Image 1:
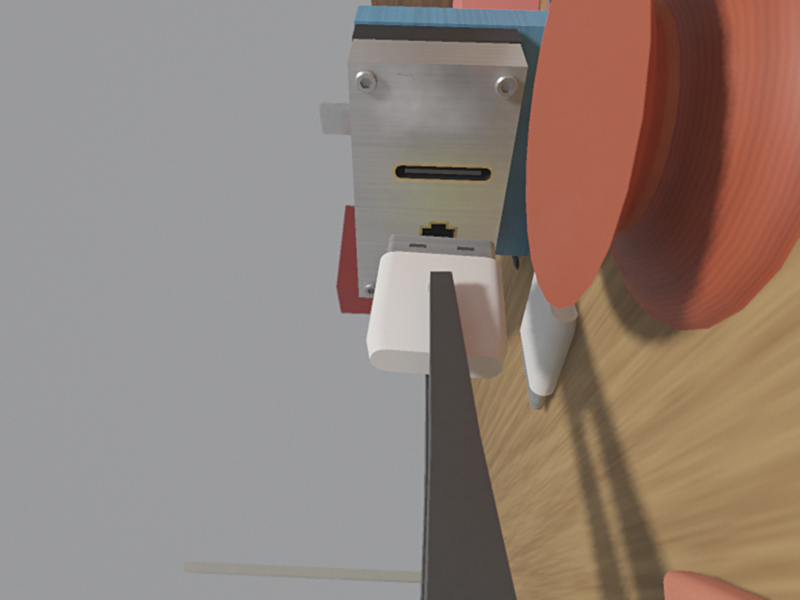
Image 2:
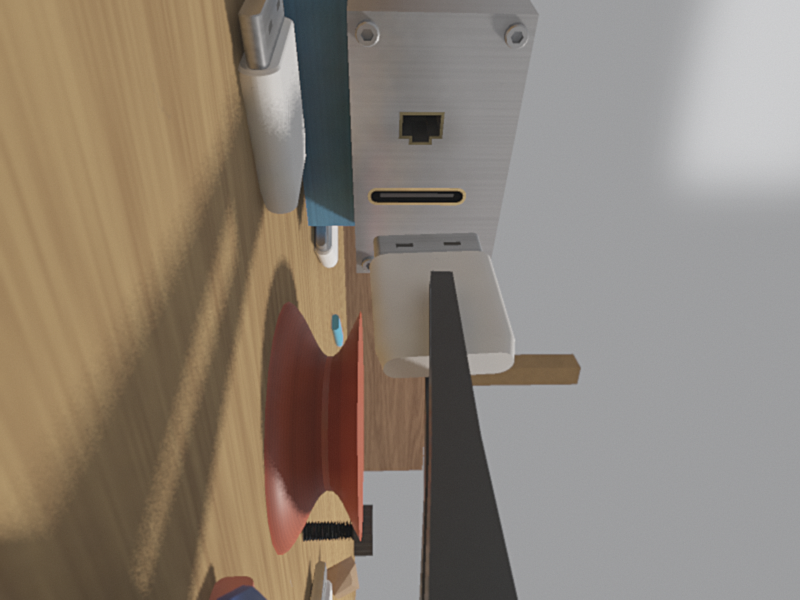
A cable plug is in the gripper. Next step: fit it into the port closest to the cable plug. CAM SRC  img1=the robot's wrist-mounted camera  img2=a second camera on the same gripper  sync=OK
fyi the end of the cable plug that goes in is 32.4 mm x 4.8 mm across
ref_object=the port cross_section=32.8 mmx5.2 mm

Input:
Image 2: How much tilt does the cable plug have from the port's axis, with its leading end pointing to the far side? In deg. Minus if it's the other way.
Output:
-1

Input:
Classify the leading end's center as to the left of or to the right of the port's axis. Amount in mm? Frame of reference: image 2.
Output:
1.4 mm right

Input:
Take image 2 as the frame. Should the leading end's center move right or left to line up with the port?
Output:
left

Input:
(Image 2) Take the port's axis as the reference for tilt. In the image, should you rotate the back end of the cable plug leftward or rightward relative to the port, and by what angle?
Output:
Leftward, 3°

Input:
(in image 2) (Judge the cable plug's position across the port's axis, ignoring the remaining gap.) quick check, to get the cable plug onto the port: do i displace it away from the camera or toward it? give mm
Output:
away from the camera, 5.5 mm

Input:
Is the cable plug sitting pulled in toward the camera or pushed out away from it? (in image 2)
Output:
Pulled in toward the camera, 5.5 mm.
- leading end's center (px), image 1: (441, 243)
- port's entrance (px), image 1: (443, 173)
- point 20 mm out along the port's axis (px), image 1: (444, 207)
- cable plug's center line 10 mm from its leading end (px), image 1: (440, 263)
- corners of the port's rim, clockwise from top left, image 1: (395, 164), (491, 167), (489, 181), (395, 178)
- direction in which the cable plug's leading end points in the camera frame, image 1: [0.09, -0.69, 0.72]
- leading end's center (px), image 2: (425, 239)
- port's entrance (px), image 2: (417, 196)
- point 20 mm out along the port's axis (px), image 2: (420, 231)
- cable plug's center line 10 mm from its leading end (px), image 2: (429, 261)
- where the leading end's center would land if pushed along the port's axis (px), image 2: (419, 182)
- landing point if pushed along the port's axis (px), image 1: (439, 187)
